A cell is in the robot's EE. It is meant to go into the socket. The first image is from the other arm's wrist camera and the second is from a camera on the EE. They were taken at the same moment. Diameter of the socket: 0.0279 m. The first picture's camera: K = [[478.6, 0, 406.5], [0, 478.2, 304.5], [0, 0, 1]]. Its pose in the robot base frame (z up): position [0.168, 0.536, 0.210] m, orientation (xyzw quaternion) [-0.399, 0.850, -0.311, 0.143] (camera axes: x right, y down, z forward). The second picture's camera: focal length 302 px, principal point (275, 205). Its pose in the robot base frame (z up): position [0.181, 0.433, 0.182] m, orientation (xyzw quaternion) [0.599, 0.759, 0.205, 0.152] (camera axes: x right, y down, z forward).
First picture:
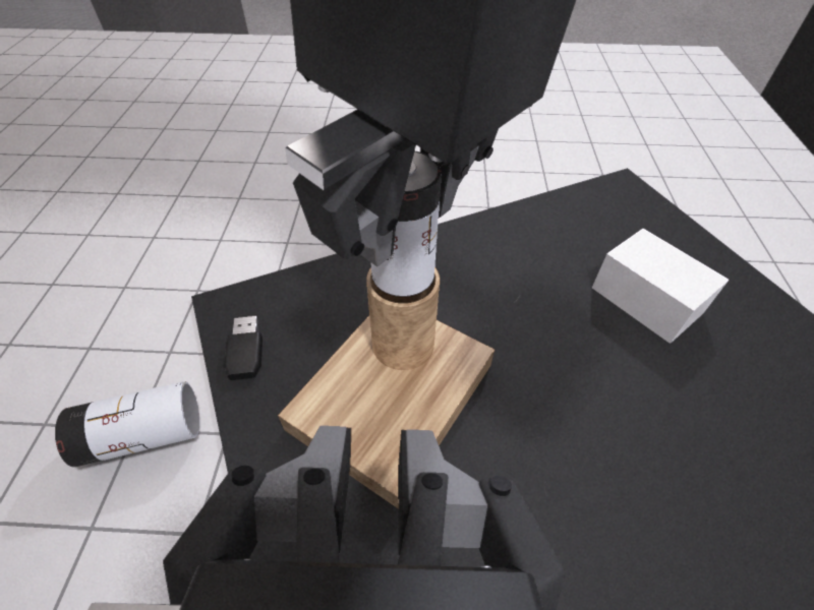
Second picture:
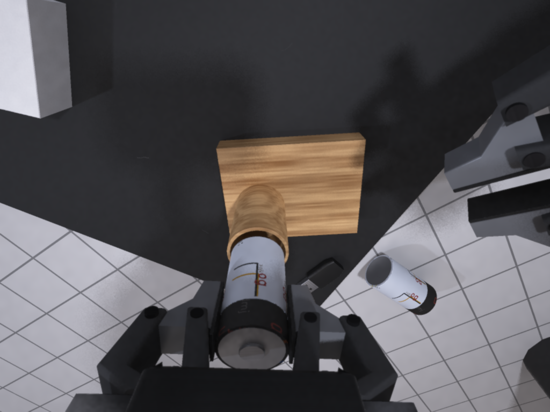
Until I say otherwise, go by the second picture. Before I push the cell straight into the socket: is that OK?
Yes. It's lined up and straight, so slide it straight in.
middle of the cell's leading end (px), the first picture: (403, 273)
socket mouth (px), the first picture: (403, 278)
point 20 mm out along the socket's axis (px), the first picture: (403, 243)
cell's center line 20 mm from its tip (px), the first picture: (403, 236)
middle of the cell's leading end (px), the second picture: (257, 257)
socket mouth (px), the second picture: (257, 253)
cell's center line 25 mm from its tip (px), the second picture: (255, 296)
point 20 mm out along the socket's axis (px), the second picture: (256, 282)
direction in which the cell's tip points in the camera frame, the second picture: [-0.01, -0.49, 0.87]
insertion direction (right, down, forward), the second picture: [-0.01, -0.49, 0.87]
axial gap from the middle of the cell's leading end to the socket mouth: 3.3 mm
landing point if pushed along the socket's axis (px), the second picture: (257, 253)
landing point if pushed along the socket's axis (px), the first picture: (403, 278)
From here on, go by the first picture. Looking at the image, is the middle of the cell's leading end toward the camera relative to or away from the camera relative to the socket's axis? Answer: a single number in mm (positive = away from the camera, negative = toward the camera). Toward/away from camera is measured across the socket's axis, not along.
0.0
